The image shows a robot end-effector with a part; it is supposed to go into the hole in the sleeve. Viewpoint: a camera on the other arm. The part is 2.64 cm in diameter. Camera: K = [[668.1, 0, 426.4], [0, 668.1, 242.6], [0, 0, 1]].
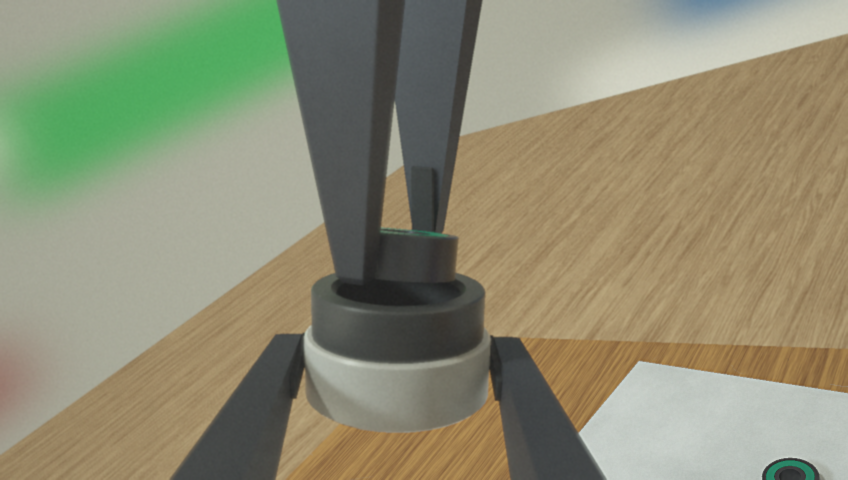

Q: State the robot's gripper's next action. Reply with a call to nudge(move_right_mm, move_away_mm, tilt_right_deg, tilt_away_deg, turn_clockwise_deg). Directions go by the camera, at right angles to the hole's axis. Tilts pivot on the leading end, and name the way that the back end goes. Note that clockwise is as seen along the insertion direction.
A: nudge(0.9, -2.2, -4, -8, 0)
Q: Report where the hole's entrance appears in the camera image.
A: (398, 286)
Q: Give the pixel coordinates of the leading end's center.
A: (394, 273)
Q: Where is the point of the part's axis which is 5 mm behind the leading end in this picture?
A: (396, 250)
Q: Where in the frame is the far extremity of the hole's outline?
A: (398, 270)
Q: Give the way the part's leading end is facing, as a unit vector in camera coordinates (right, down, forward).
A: [-0.09, 0.99, 0.06]
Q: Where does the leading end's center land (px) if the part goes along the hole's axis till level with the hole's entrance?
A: (394, 283)
